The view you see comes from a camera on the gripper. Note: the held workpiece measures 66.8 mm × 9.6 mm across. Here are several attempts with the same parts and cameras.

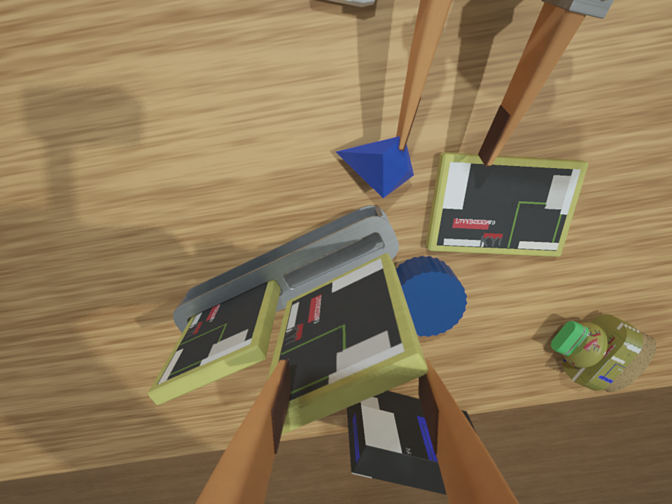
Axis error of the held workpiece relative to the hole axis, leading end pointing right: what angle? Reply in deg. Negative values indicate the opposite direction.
2
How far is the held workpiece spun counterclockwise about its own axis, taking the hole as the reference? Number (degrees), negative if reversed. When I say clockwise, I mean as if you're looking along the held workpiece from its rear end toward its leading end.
3

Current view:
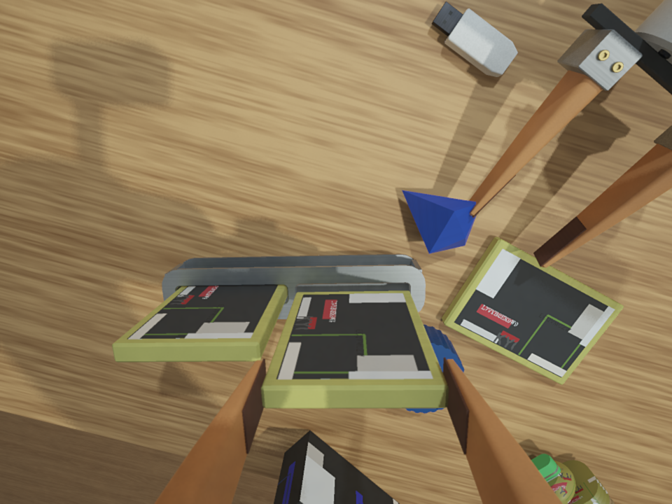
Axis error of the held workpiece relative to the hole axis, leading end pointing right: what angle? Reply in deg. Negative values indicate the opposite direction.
0
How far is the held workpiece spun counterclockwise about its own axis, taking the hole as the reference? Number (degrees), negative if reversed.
0

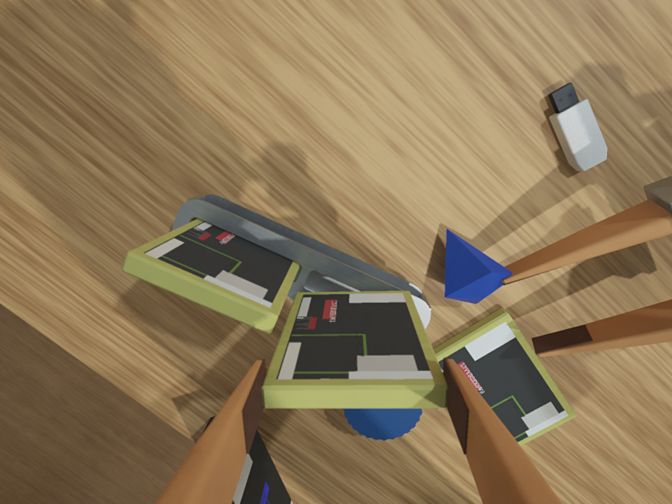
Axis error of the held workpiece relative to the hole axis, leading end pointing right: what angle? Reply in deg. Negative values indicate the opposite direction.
0
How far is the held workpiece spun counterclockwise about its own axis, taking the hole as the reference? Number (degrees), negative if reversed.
26

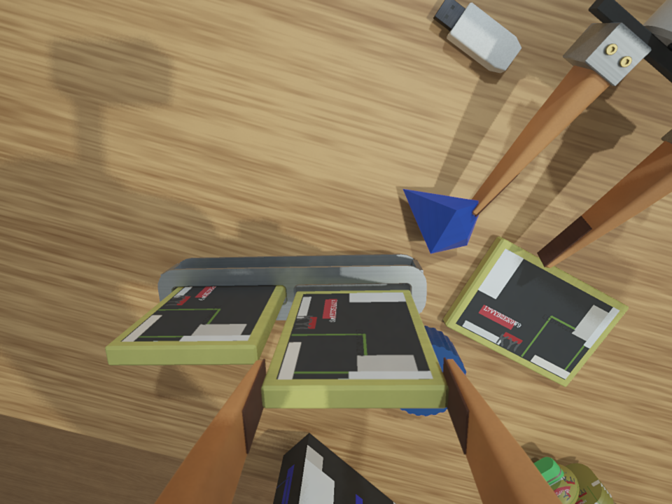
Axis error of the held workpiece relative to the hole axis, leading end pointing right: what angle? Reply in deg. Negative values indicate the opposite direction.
0
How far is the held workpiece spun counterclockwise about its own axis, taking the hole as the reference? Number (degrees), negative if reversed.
0

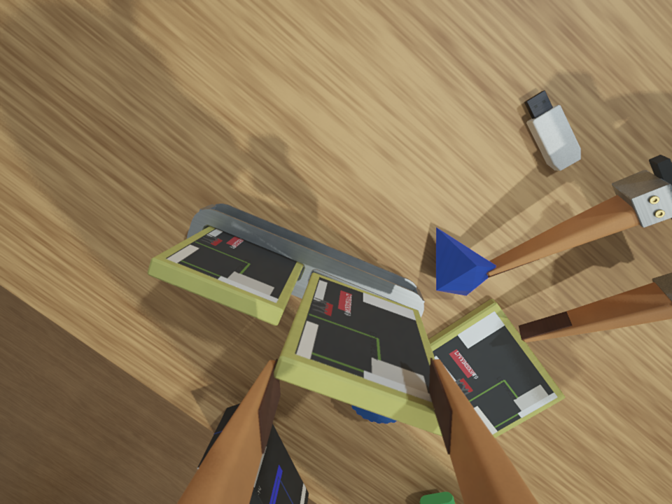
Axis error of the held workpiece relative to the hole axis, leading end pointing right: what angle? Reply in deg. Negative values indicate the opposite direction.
1
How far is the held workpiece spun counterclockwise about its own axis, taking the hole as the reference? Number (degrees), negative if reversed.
3
